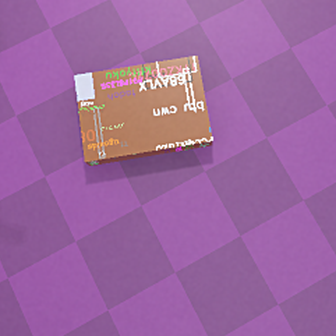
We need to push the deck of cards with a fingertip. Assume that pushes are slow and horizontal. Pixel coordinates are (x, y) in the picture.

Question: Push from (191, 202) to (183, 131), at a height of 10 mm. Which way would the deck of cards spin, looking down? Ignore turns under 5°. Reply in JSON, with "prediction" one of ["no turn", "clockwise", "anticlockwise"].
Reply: {"prediction": "anticlockwise"}
